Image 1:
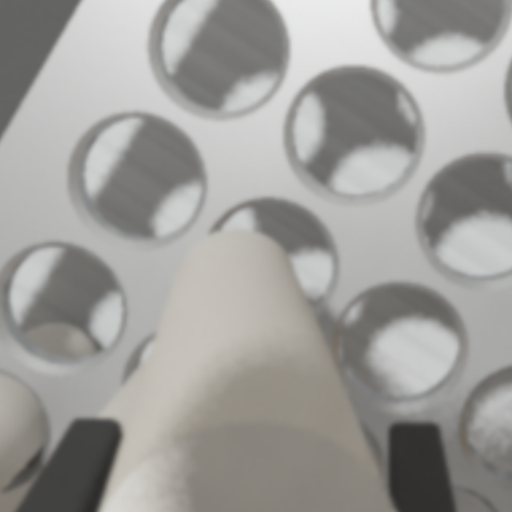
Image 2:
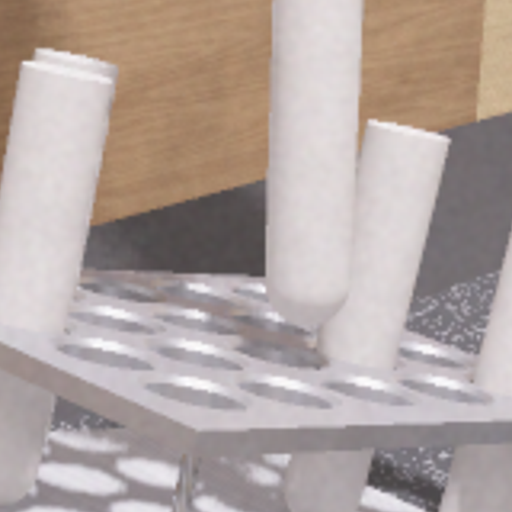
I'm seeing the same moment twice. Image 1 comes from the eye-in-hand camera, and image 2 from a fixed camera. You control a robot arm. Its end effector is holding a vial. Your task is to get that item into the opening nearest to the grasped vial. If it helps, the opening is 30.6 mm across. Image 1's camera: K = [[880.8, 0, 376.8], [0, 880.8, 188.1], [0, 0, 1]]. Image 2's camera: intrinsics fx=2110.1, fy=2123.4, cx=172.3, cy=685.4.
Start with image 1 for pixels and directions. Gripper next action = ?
Swing the vial's tail end 10.6° left and 3.0° toward the bottom of the picture, pivoting on its tip. Shift the vial 6.5 mm right. Then slide it straight in.

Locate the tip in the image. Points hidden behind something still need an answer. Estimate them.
(235, 278)

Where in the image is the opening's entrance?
(269, 266)

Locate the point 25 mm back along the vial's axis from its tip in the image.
(236, 301)

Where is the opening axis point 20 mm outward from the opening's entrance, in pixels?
(257, 286)

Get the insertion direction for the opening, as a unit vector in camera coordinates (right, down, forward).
[0.02, -0.14, 0.99]

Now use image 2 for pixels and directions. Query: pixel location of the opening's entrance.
(278, 353)

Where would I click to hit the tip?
(306, 324)

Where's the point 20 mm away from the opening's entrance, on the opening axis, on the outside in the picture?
(292, 292)

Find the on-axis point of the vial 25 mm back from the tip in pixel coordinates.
(309, 244)

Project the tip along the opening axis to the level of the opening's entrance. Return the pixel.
(298, 358)

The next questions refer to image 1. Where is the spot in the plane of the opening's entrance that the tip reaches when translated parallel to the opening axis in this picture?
(243, 267)
